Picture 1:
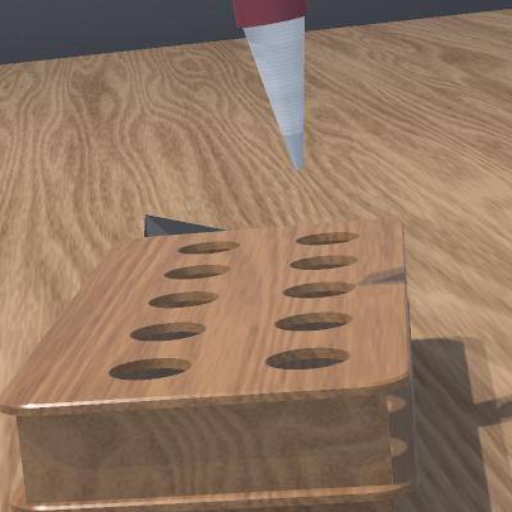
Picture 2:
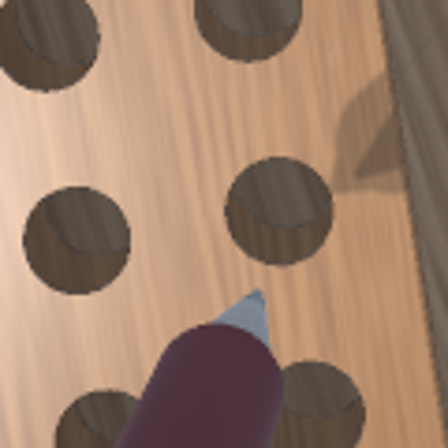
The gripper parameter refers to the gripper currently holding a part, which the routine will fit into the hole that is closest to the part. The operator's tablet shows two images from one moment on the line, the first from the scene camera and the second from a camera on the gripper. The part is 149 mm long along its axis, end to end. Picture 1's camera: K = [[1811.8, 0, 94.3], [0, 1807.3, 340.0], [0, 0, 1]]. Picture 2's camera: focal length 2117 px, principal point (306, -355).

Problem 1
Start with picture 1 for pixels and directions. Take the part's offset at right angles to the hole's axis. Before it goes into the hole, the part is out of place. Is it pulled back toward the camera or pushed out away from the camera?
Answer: Pulled back
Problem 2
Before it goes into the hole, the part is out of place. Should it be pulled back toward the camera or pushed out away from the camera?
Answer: Pushed out
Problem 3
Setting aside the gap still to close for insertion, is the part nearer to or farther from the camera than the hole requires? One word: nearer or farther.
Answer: nearer
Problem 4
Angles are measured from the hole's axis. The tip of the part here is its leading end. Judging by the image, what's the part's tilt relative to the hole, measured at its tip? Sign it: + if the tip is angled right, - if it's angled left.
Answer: 5°
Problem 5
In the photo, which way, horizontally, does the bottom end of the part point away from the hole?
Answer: Right
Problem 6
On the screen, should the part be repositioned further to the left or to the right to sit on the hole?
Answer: It should be repositioned further to the right.
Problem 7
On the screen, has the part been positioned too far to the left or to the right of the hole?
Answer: It has been positioned too far to the left.
